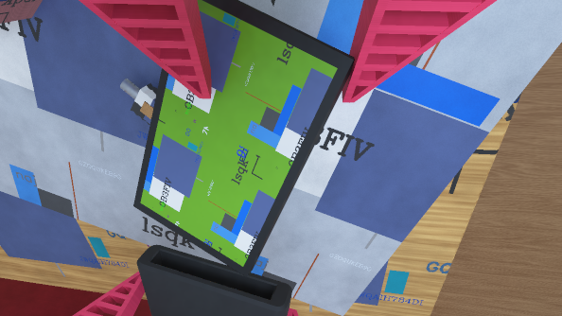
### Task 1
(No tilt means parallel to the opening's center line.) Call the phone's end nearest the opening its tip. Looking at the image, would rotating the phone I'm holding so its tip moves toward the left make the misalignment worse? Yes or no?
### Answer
Yes

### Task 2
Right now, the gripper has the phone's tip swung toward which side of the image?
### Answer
Left

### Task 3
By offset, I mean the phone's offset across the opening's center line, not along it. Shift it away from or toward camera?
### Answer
Toward

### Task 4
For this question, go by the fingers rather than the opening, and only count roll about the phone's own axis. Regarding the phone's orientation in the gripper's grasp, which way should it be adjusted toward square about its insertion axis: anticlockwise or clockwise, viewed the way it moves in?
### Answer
Anticlockwise

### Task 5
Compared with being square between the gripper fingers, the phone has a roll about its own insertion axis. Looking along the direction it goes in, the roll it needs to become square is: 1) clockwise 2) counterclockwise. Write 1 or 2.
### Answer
2

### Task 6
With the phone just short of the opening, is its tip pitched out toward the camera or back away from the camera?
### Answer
Out toward the camera

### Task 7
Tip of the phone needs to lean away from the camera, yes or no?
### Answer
Yes

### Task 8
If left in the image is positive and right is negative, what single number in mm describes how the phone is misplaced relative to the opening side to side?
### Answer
+8.8 mm

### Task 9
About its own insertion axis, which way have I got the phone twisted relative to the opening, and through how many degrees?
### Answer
Clockwise, through 7 degrees.

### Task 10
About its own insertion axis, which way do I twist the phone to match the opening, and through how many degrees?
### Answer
Counterclockwise, through 7 degrees.

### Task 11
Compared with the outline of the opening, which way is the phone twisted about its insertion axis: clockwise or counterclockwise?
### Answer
It's twisted clockwise.
